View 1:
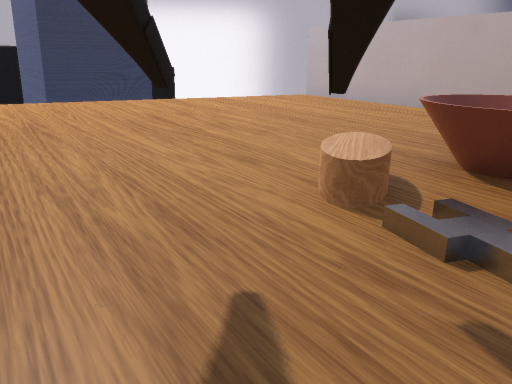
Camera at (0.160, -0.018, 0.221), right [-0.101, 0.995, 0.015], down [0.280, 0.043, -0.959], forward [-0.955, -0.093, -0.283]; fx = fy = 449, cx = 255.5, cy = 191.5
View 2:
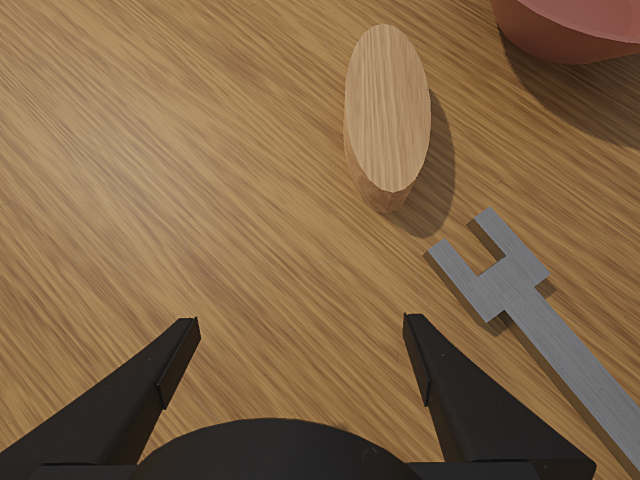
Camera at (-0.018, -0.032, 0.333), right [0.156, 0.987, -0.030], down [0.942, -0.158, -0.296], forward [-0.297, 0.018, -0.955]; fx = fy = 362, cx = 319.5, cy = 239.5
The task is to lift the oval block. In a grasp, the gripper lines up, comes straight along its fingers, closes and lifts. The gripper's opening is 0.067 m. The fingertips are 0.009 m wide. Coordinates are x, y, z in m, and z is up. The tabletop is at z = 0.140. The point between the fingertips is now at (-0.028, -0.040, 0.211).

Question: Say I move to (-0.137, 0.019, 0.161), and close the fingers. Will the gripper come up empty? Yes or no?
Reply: No
